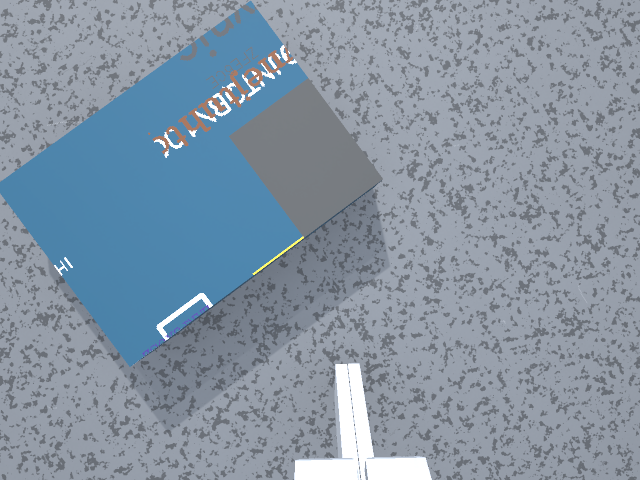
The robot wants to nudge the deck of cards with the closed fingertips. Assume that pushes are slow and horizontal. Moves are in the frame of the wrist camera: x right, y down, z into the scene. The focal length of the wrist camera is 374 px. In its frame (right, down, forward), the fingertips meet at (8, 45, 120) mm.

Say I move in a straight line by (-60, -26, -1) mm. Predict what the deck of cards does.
It slides, and turns clockwise by about 20° (seen from above).

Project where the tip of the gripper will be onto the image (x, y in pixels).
(159, 301)

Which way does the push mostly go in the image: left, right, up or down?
left

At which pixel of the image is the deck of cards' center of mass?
(200, 187)

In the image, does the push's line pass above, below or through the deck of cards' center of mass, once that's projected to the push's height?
Below it
